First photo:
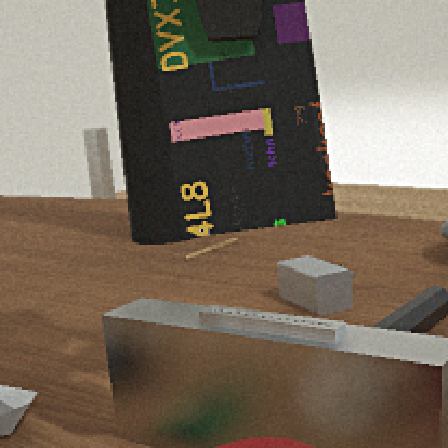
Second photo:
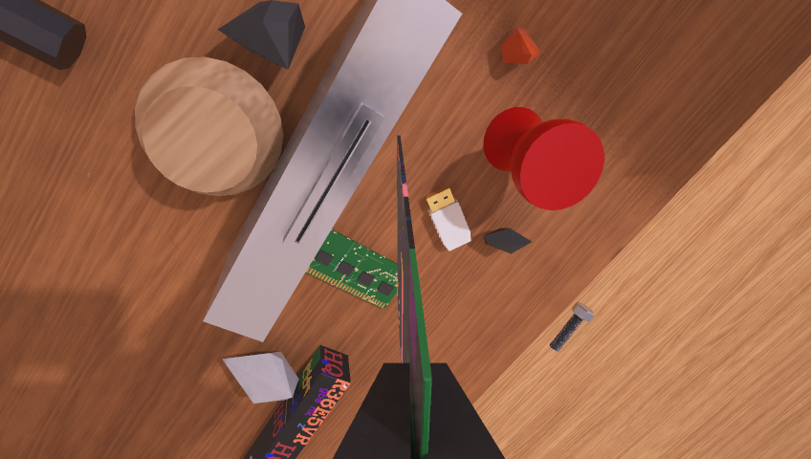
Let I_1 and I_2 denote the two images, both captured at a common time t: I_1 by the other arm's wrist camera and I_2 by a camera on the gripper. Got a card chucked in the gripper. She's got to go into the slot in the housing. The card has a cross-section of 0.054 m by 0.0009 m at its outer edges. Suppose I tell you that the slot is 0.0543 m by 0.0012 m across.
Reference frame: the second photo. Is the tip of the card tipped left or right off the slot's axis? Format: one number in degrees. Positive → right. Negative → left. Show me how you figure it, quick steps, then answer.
Tip at (398, 222)
50 mm back along its center line: (407, 336)
If it were straight, that would be at (440, 322)
The difference has a component of 35.3 px left
At about 4.92 px/mm, that's 35.3 / 4.92 = 7.2 mm
Its back end leans asin(7.2 / 50) = 8° that way, so its tip points right
Answer: 8

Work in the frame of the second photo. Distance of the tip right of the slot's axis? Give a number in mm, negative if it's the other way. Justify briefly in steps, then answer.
Tip at (398, 222), slot at (331, 184)
Gap along the axis ≈ 38.3 mm
Pushed straight in, it lands at (381, 181)
Its miss has a component of 49.4 px right
Scale that way ≈ 2.66 px/mm
Offset = 49.4 / 2.66 = 18.6 mm
Answer: 18.6

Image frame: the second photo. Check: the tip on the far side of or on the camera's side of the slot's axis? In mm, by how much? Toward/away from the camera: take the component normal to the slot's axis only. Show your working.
The second photo: tip at (398, 222), slot at (331, 184)
The first photo: tip at (260, 228), slot at (269, 316)
Let g be the gap along the axis, d the offset away from the second photo's camera, and s the offset to the right in the second photo
s ≈ 18.6 mm
In the second photo it looks 13.1 mm out along the axis: 0.33 g + 0.93 d - 0.16 s = 13.1
In the first photo it looks 30.8 mm out along the axis: 0.95 g - 0.05 d - 0.3 s = 30.8
Solving: g = 38.5 mm, d = 3.6 mm
Answer: far side, 3.6 mm

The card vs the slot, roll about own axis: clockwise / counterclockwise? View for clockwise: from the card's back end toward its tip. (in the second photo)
counterclockwise

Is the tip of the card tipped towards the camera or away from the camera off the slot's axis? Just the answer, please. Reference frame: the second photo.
towards
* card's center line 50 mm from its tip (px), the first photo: (239, 86)
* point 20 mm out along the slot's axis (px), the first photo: (265, 265)
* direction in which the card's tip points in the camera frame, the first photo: [0.15, 0.97, 0.20]
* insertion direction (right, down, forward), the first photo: [0.11, 0.93, 0.34]
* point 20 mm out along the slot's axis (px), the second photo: (333, 203)
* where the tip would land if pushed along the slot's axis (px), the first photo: (268, 332)
